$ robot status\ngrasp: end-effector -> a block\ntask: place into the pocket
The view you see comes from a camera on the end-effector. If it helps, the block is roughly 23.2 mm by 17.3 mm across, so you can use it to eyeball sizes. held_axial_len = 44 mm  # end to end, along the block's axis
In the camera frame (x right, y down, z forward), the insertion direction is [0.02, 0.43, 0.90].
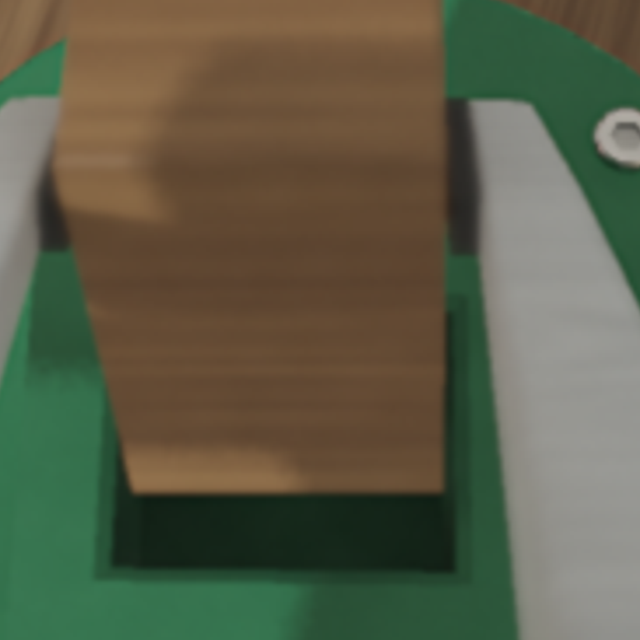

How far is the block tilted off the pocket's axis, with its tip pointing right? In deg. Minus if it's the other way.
2

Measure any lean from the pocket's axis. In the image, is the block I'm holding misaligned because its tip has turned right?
Yes

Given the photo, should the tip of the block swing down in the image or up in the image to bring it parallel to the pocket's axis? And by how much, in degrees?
up, 13°

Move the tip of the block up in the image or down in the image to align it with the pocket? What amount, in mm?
down, 2.0 mm

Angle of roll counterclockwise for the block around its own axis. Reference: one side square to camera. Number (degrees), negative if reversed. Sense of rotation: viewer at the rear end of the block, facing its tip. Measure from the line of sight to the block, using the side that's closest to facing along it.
-7

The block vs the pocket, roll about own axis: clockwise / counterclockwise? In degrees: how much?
0°

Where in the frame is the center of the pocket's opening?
[285, 433]

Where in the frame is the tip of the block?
[290, 391]

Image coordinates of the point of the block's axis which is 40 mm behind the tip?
[257, 84]

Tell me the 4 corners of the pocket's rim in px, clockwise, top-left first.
[122, 304], [453, 307], [457, 570], [108, 565]

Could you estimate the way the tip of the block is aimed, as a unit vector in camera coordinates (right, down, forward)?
[0.04, 0.62, 0.79]

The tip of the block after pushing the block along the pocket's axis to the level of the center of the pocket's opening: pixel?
[292, 408]
